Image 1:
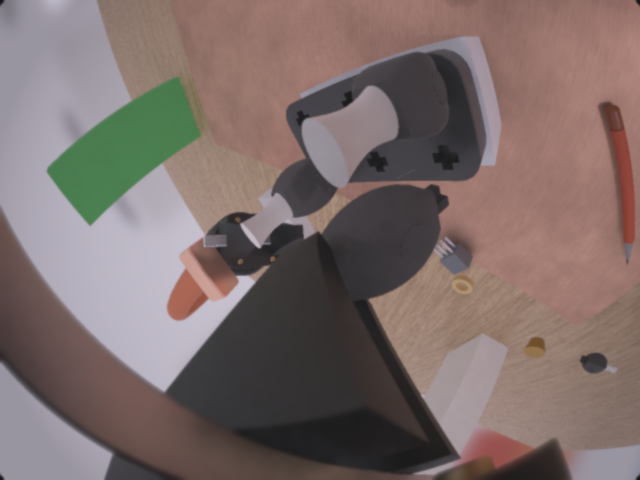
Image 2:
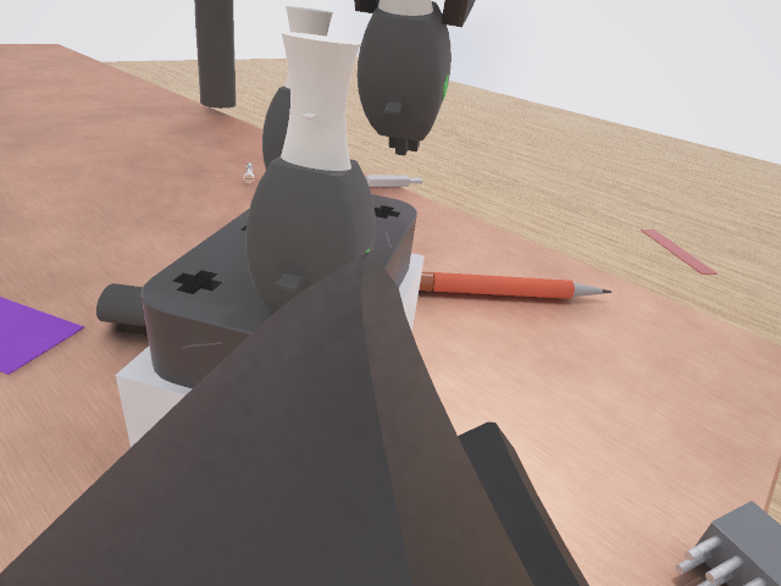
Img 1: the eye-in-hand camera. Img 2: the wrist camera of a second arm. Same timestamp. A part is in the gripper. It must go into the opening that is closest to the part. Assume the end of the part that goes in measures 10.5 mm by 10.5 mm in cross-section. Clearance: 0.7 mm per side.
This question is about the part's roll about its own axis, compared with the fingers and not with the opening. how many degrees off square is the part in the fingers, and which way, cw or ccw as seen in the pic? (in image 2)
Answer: 8.3° cw
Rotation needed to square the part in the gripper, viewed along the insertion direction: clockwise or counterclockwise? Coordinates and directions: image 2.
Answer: Counterclockwise
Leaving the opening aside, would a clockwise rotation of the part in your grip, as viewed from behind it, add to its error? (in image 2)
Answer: Yes
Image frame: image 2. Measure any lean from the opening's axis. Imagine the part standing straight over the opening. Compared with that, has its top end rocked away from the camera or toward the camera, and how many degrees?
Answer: Toward the camera, 20.3 degrees.
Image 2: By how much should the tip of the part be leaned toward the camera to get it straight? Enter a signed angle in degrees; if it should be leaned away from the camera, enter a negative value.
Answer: 20.3°
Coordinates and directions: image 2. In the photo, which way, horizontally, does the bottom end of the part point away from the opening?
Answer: Right
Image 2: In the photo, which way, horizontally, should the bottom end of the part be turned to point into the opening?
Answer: Left
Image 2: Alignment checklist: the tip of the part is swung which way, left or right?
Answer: right
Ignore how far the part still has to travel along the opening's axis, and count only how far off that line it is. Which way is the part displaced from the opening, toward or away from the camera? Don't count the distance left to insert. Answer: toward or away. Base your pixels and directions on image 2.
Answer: away
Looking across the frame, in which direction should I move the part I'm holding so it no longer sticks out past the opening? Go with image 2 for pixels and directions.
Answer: To the left.
